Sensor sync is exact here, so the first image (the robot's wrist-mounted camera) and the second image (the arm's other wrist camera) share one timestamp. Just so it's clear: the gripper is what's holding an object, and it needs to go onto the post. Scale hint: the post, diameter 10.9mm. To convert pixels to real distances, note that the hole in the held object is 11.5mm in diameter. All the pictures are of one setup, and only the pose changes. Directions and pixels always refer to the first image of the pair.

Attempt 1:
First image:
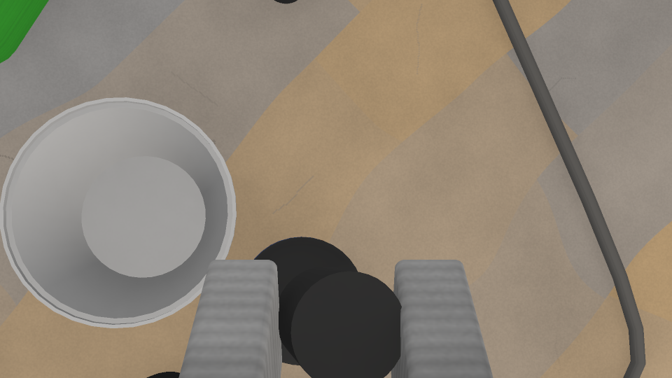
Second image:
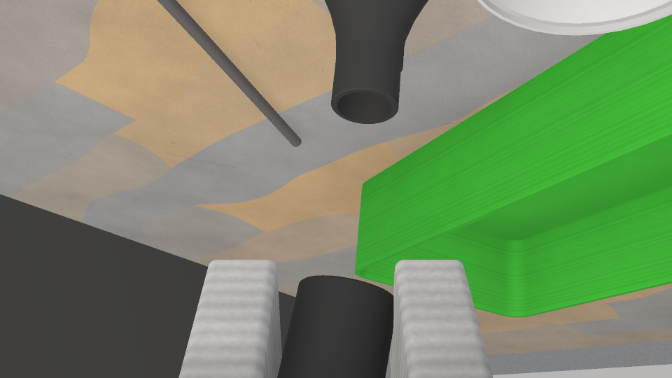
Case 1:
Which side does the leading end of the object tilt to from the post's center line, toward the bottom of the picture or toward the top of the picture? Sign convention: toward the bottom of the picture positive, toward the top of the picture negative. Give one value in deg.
0
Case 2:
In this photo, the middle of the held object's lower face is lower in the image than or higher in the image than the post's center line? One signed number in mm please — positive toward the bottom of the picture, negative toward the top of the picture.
-3.6
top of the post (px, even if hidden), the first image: (312, 318)
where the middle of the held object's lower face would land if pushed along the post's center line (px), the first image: (312, 299)
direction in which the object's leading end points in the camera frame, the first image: [-0.20, 0.08, 0.98]

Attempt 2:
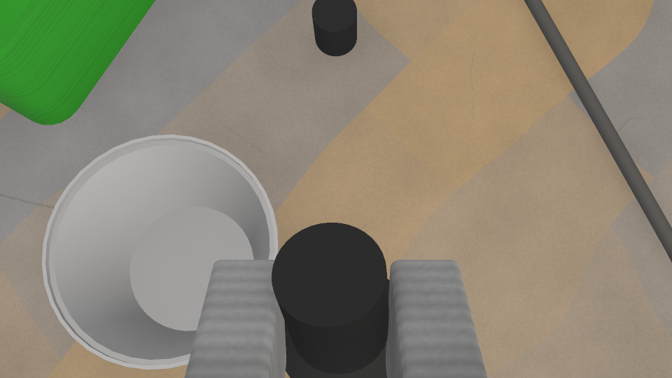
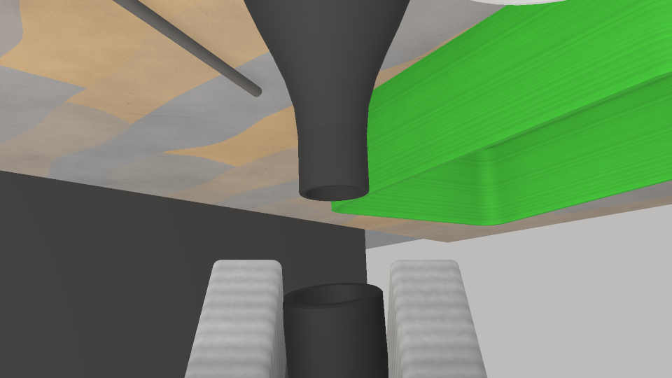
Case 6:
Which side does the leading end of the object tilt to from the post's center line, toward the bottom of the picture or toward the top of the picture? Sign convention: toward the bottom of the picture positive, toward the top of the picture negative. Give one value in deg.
18
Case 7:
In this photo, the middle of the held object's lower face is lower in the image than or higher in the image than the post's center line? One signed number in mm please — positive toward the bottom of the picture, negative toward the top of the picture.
2.8
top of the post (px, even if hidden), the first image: (337, 315)
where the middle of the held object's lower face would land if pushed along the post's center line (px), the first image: (342, 332)
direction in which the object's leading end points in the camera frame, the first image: [0.08, 0.55, 0.83]

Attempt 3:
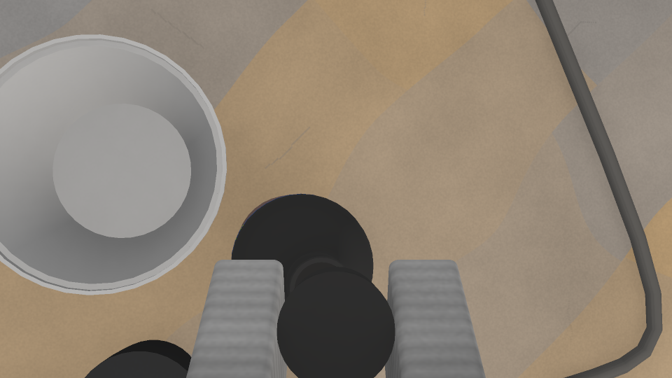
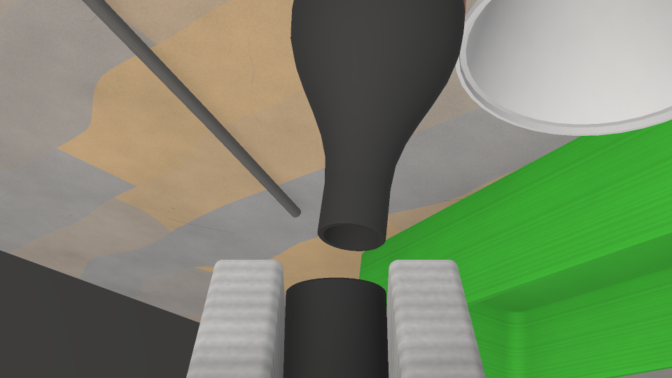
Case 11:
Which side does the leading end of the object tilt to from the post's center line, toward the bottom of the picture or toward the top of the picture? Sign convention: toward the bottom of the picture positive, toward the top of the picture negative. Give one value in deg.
4
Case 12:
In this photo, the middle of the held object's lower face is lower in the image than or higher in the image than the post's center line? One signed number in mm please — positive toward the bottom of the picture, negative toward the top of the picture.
2.7
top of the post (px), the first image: (321, 289)
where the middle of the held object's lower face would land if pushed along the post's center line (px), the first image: (328, 305)
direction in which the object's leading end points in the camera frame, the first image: [0.00, 0.08, 1.00]

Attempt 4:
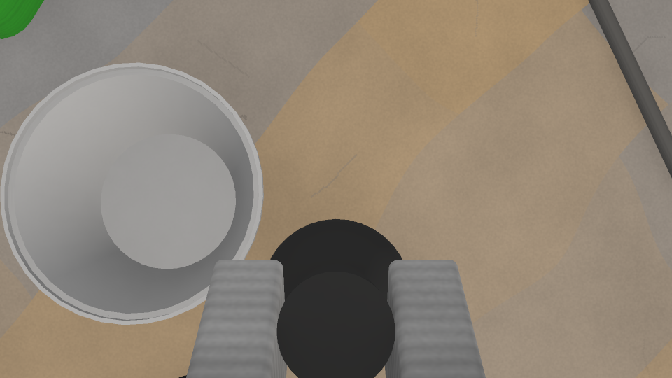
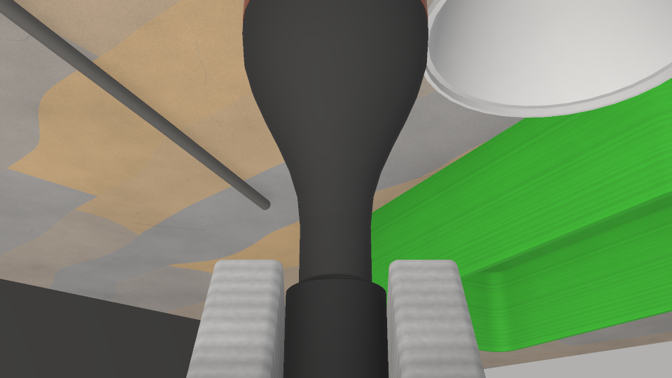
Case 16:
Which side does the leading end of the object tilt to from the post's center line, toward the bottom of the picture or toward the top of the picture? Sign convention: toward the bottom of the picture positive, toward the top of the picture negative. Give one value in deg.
0
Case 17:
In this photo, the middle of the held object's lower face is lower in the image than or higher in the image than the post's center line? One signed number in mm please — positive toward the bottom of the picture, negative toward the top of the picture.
0.0
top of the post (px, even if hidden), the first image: (336, 315)
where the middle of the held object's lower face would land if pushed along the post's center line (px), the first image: (335, 315)
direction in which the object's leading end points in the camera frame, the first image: [0.00, 0.08, 1.00]

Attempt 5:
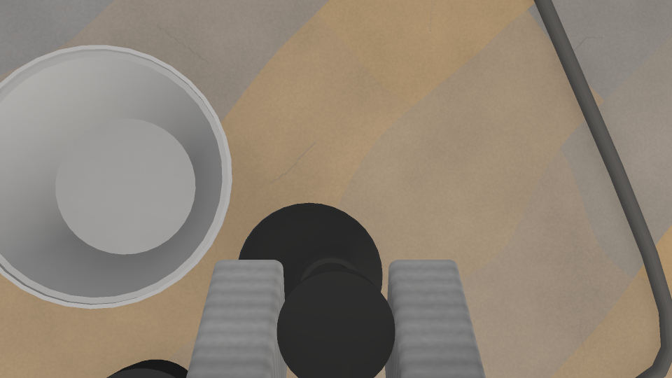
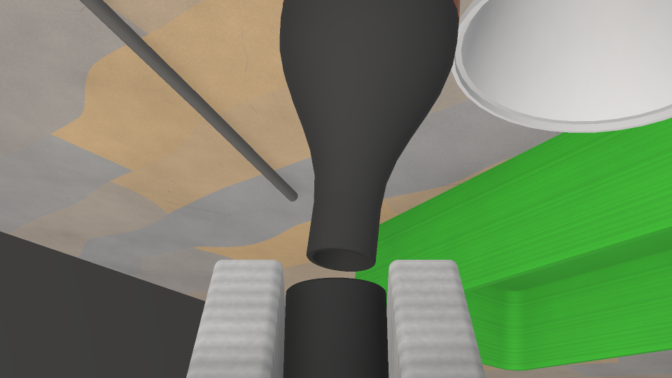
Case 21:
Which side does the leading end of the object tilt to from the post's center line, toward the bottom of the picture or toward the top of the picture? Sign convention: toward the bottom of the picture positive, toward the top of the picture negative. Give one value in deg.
1
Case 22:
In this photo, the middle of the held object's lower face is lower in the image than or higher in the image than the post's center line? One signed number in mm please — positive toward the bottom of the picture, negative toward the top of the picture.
3.3
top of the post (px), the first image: (331, 290)
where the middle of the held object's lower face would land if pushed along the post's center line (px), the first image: (331, 311)
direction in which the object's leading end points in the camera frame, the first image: [0.00, 0.08, 1.00]

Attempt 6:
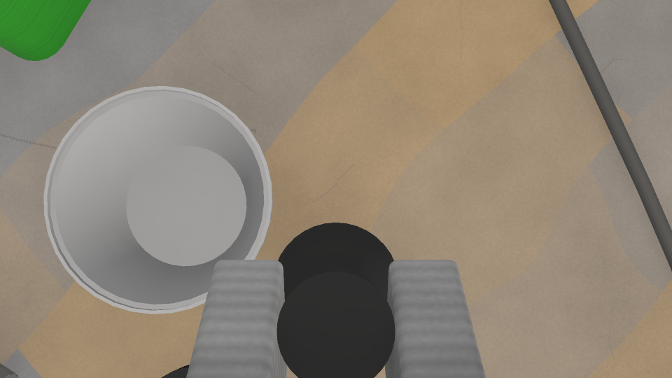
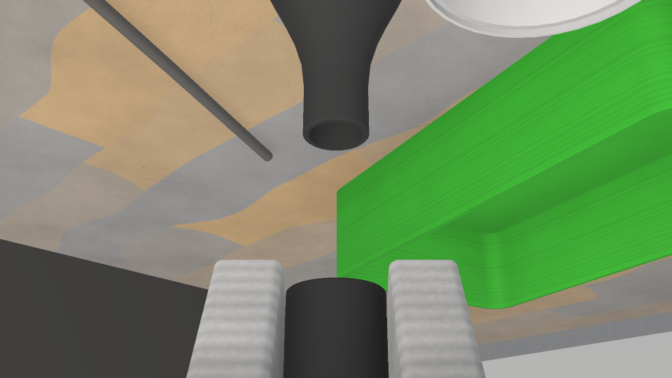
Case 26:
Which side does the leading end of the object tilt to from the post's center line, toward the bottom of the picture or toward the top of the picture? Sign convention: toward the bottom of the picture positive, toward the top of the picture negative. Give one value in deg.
0
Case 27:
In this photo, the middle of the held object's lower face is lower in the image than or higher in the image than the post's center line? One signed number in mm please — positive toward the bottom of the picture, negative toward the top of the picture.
0.0
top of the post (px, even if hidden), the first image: (335, 301)
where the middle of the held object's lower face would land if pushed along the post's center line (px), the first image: (335, 301)
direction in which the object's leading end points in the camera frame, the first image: [0.00, 0.08, 1.00]
